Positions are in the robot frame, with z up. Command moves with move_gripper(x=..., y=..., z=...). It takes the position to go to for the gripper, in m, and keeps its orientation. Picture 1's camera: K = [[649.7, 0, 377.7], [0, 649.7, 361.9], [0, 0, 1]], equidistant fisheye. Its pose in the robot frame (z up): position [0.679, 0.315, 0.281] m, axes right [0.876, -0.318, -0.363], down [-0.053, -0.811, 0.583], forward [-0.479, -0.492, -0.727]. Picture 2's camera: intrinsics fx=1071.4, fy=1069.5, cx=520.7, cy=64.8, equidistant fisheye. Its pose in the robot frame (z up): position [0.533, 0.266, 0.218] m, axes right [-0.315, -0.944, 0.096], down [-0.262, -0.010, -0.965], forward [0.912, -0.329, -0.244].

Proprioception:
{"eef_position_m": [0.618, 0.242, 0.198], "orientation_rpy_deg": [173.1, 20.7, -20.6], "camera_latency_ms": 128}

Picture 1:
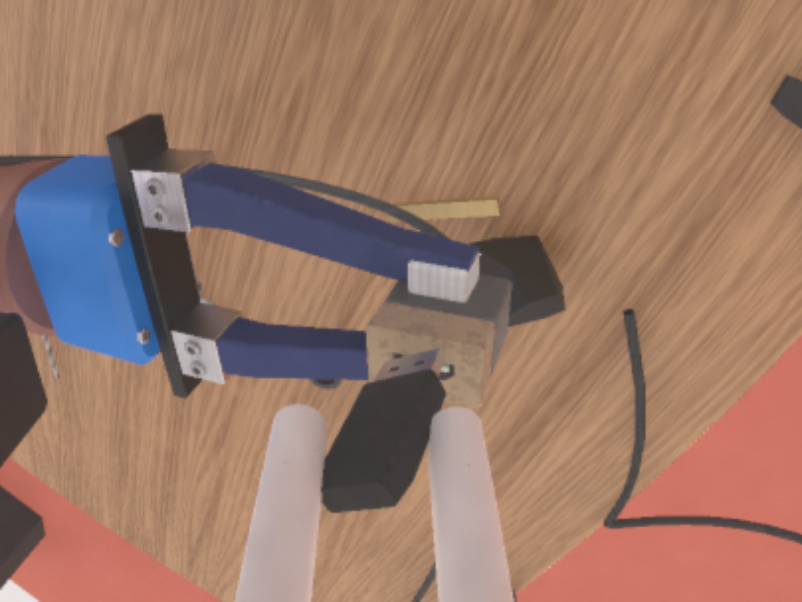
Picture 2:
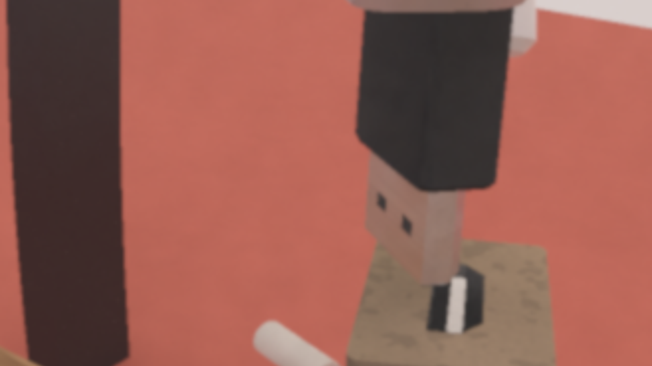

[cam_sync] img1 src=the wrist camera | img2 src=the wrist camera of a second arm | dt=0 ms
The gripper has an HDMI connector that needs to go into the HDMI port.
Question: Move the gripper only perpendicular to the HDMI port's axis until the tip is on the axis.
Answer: move_gripper(x=0.617, y=0.238, z=0.198)
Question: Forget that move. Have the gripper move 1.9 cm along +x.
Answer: move_gripper(x=0.637, y=0.242, z=0.198)
